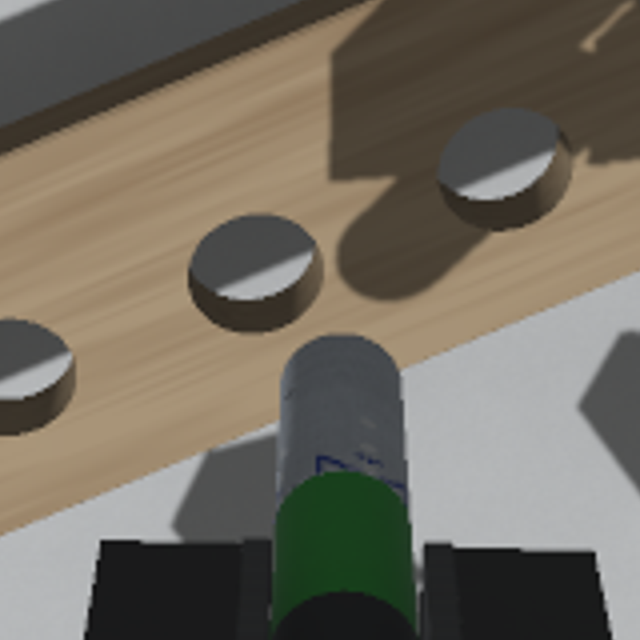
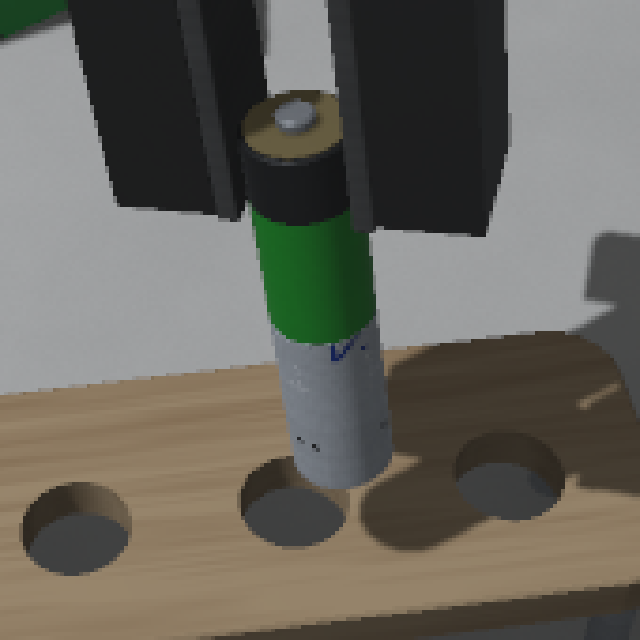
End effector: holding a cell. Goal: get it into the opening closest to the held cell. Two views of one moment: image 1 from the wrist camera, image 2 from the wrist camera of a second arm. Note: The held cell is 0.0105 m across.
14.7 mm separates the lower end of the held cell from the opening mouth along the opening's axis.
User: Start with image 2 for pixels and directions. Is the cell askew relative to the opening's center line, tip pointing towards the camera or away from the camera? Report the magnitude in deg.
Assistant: 4.2° towards

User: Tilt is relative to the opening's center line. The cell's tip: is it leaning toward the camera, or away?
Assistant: toward
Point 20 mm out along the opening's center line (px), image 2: (294, 390)

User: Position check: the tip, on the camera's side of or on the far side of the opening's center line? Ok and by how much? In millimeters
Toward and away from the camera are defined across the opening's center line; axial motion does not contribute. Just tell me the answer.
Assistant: 4.0 mm to the camera's side

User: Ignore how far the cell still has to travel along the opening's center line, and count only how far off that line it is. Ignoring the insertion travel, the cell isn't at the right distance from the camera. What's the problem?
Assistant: It's too close to the camera.
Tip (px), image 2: (343, 453)
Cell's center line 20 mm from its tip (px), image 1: (342, 517)

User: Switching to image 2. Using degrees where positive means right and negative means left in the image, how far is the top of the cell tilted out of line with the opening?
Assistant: -6.7°

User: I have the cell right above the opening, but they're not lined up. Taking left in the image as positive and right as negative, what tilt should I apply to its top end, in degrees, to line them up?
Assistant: -6.7°
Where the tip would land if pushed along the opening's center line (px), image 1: (319, 297)
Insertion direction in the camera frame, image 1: [-0.13, -0.37, 0.92]
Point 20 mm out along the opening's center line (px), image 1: (279, 395)
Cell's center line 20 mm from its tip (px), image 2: (324, 318)
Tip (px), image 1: (341, 384)
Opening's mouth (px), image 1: (256, 274)
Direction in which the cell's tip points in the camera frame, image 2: [0.15, 0.72, 0.68]
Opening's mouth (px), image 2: (294, 501)
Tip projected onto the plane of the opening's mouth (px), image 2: (340, 531)

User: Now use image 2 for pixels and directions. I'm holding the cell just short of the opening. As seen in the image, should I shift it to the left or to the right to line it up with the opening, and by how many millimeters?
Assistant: To the left, 5.2 mm

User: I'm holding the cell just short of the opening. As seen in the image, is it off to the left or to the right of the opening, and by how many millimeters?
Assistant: To the right, 5.2 mm
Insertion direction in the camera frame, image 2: [0.03, 0.67, 0.74]

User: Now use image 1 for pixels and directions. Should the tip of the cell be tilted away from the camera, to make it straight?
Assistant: No

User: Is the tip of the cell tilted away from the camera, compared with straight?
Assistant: Yes
